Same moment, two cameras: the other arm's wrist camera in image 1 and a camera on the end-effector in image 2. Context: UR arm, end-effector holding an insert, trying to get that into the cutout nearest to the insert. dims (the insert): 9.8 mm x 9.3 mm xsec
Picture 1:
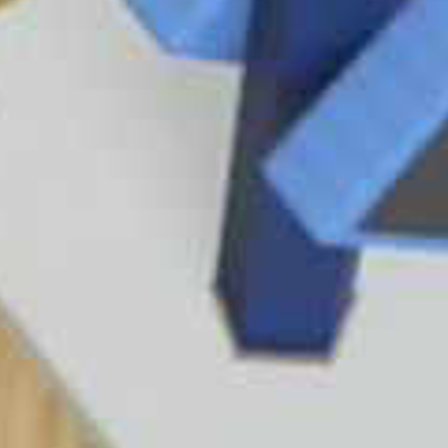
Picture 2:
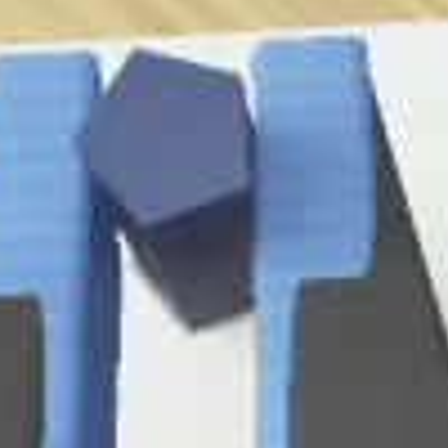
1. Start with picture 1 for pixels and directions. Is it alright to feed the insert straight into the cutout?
Yes. It's lined up and straight, so push it straight in.

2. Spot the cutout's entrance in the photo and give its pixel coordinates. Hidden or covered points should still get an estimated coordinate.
(282, 303)

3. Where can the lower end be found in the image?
(284, 301)

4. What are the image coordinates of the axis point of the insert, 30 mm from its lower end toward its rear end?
(324, 53)

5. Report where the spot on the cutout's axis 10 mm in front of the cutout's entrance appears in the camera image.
(296, 226)

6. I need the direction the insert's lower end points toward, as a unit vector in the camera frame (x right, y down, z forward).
[-0.03, 0.55, 0.83]

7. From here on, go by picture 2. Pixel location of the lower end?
(211, 260)

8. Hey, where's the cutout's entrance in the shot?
(211, 259)

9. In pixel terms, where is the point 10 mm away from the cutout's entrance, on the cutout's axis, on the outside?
(204, 240)

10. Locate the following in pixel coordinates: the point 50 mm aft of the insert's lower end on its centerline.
(168, 137)

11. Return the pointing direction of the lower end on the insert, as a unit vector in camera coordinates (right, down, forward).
[0.04, 0.14, 0.99]

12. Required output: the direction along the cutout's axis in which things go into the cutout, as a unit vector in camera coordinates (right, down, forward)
[0.04, 0.13, 0.99]

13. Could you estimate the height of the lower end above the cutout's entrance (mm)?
0 mm

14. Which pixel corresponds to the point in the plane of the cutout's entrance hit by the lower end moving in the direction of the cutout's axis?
(211, 260)

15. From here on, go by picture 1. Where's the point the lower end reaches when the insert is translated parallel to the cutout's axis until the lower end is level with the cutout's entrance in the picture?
(284, 303)
